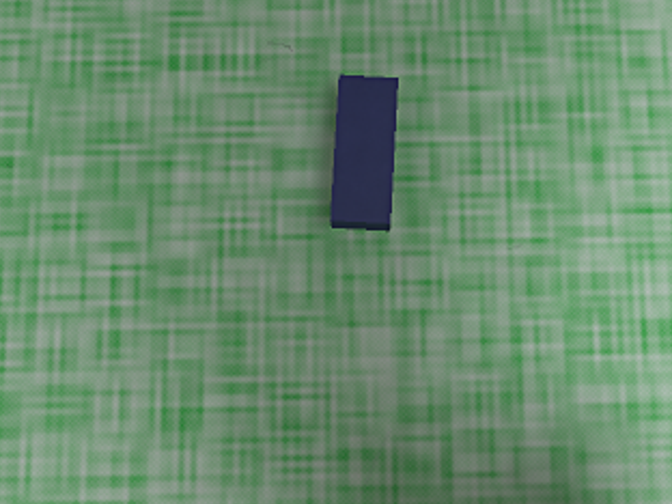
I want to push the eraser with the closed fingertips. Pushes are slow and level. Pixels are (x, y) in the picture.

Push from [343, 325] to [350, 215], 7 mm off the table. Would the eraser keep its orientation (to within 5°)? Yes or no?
Yes
